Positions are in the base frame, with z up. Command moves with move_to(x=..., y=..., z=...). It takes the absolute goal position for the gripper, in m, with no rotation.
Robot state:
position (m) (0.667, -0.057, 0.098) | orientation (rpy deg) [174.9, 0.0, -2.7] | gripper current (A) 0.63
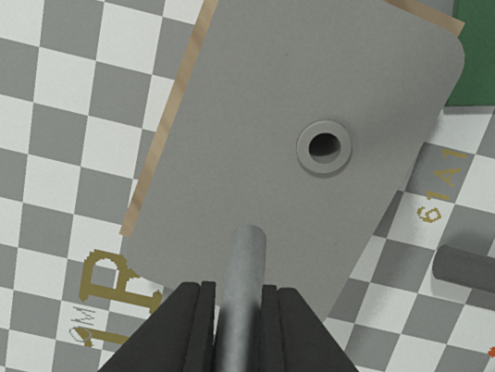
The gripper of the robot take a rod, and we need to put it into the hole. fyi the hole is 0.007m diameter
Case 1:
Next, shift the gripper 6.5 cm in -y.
move_to(x=0.667, y=-0.122, z=0.098)
